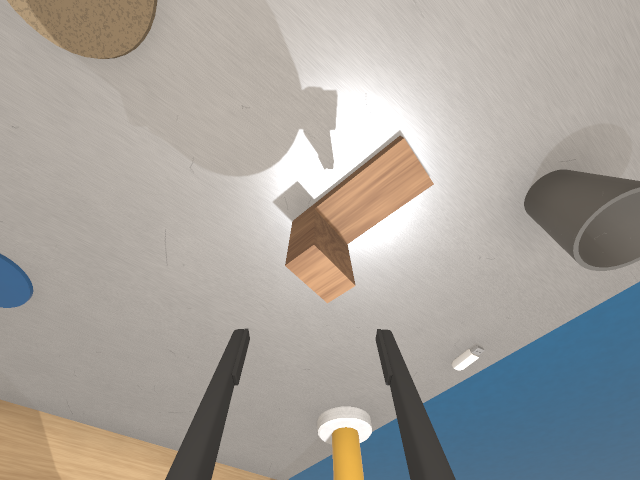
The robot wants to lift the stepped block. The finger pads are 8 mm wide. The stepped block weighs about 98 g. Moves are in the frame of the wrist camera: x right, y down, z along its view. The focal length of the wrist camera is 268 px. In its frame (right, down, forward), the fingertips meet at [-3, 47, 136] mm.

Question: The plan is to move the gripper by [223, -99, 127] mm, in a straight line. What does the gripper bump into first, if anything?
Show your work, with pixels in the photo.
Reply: Path of the gripper's tip: [313, 333] to [544, 187]
Height above the table: 143 mm to -13 mm
After 181 mm, a finger hits the cup at [576, 236].
Answer: The cup

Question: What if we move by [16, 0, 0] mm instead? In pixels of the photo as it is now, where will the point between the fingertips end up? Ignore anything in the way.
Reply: [344, 333]

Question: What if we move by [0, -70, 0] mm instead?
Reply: [313, 195]

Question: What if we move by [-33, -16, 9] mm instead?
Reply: [251, 298]

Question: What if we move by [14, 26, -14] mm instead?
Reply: [343, 401]

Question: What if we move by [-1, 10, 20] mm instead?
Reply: [311, 338]

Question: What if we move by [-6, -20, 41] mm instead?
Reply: [305, 281]

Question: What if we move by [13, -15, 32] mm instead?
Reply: [335, 291]

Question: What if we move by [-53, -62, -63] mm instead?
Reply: [111, 185]
